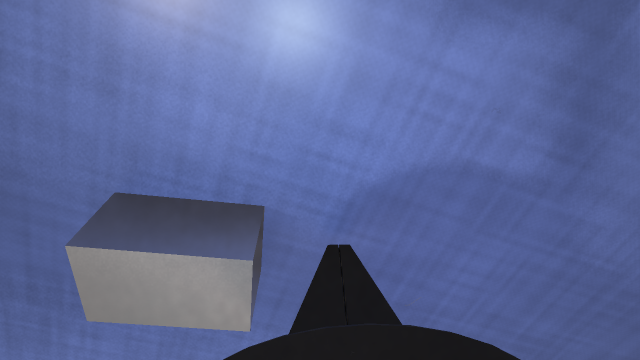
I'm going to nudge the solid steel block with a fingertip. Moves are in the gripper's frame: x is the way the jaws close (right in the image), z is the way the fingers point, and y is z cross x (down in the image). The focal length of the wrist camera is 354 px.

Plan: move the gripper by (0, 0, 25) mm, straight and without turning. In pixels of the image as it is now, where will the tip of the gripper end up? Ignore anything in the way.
(334, 212)

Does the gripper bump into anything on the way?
Yes

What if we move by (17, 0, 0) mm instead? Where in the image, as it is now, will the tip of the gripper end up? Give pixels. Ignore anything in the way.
(383, 249)
